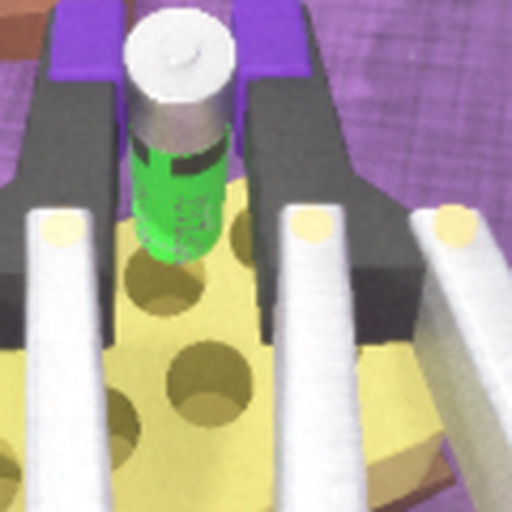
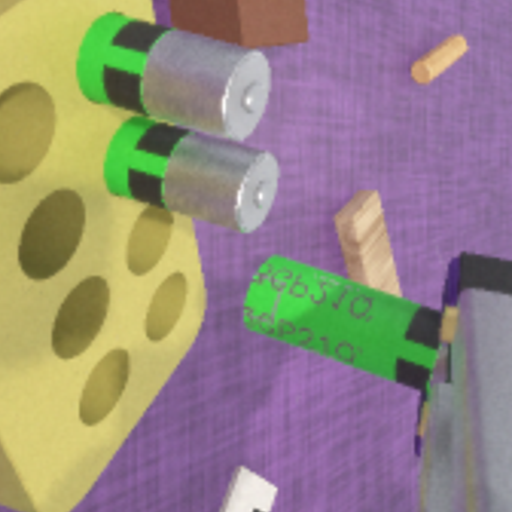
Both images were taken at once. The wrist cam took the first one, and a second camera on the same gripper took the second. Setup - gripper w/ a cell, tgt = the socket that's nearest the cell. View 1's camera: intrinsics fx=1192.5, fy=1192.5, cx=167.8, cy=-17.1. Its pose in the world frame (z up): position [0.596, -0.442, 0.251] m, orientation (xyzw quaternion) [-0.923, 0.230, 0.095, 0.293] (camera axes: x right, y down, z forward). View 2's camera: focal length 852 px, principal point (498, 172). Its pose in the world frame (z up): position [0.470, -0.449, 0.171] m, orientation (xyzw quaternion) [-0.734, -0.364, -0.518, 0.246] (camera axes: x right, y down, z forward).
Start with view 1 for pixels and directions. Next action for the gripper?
Tilt the cell's tail end 2 degrees to the far side, pivoting on its tip. Shift the cell 2.7 mm left and 2.1 mm to the far side. Then guide it straight in.
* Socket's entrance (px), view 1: (165, 277)
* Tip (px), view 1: (178, 222)
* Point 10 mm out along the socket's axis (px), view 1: (163, 252)
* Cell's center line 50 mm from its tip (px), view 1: (180, 52)
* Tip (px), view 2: (262, 291)
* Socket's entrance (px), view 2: (150, 237)
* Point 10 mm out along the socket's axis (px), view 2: (197, 252)
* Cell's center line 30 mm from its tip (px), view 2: (412, 344)
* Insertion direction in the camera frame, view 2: [-0.95, -0.26, 0.14]
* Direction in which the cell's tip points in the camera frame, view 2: [-0.94, -0.29, 0.17]
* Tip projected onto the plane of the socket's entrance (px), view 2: (143, 254)
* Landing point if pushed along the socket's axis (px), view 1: (180, 287)
